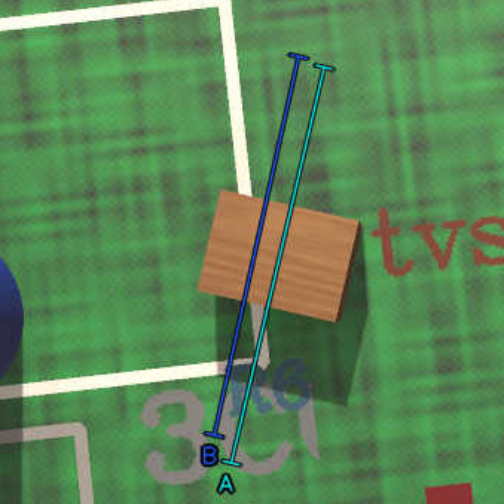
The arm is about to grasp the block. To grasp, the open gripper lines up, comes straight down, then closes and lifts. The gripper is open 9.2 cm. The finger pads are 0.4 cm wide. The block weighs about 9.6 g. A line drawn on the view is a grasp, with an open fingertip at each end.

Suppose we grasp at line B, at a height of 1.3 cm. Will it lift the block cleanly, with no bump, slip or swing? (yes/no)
yes
